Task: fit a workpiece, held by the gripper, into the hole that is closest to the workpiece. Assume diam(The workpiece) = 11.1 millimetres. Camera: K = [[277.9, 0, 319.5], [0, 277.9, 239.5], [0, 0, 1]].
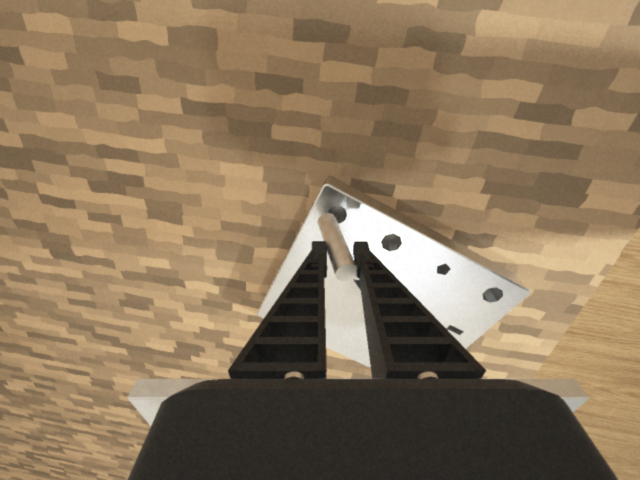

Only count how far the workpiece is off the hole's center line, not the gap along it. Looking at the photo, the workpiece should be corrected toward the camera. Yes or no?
Yes
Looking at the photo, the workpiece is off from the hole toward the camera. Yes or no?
No
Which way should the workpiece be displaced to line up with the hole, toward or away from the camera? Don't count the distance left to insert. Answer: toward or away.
toward
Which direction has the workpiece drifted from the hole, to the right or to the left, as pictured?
It has drifted to the left.
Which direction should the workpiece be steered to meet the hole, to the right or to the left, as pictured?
It should be steered to the right.
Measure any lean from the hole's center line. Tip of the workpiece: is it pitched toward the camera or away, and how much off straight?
Toward, 8°
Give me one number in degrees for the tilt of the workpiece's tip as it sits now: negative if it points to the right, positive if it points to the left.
+21°
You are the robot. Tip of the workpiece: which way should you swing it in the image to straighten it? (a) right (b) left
a
